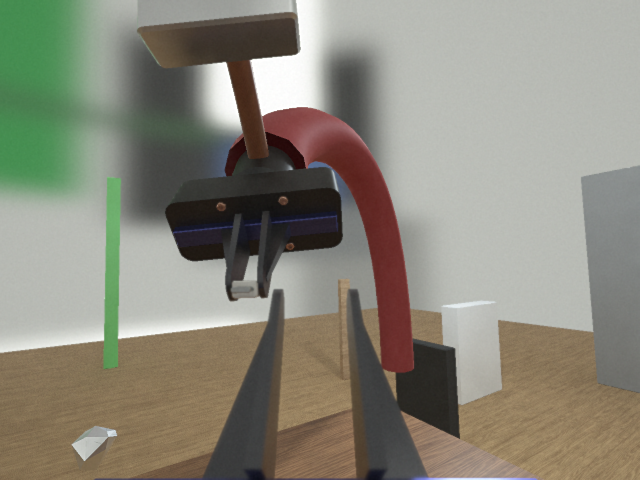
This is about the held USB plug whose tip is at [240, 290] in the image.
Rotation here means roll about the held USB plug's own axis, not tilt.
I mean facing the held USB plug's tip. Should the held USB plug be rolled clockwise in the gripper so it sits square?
no

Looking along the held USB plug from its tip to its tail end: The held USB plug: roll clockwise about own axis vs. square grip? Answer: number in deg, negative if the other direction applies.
4
